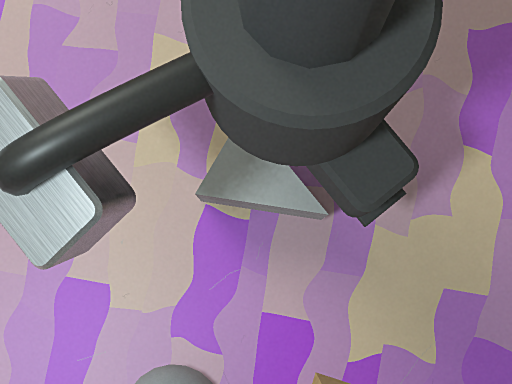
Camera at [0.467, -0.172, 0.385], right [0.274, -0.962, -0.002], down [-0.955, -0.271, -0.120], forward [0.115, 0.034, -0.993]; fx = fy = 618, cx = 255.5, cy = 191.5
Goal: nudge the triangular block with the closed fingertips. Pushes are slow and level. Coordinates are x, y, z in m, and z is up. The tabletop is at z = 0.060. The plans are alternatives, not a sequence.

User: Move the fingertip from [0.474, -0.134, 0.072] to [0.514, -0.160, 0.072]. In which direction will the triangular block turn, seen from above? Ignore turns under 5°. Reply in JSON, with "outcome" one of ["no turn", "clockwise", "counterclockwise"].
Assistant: {"outcome": "clockwise"}

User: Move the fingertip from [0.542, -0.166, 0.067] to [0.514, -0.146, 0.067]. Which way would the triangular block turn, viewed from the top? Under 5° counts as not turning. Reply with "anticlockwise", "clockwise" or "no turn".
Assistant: anticlockwise

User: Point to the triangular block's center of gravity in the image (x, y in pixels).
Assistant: [255, 177]

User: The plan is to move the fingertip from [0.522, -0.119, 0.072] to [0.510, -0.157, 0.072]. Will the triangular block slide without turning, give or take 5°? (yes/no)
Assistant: yes

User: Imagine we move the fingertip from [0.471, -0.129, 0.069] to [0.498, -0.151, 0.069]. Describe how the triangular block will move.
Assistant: It slides, and turns clockwise by about 20° (seen from above).

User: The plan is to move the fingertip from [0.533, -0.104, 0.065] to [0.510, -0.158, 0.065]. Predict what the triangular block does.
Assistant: It slides along with almost no turn.
